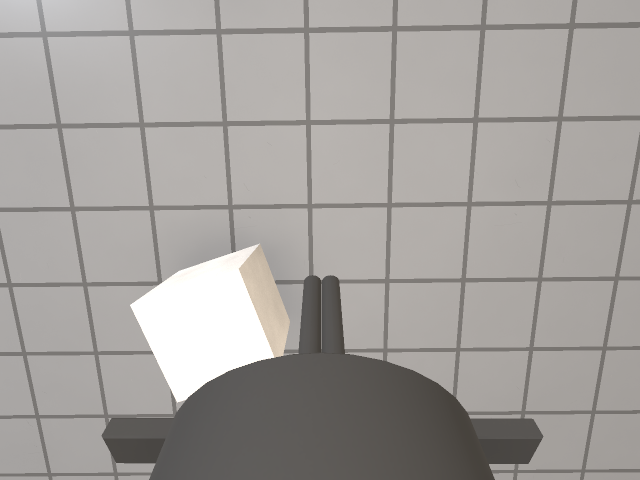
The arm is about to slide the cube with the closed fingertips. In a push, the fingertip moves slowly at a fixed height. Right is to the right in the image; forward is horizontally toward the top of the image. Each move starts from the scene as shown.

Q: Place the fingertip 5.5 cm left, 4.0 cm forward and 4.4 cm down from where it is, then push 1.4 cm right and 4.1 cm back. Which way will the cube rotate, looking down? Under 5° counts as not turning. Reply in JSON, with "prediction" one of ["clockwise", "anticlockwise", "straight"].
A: {"prediction": "clockwise"}

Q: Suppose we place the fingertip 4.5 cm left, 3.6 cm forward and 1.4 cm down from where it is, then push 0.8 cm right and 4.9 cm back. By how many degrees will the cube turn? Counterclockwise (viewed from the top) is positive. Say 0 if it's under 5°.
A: -25

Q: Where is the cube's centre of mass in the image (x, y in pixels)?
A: (223, 314)

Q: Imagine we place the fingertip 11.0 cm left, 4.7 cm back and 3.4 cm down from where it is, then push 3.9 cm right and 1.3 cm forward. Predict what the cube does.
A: It slides along with almost no turn.

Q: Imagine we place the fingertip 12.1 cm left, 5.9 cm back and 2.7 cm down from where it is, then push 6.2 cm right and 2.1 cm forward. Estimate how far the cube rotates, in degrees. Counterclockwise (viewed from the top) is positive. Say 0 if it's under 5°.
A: 17

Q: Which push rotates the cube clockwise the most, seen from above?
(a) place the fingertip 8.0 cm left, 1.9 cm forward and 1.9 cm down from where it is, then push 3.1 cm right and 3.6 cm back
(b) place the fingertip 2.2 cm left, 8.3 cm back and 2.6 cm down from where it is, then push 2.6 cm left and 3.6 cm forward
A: (a)
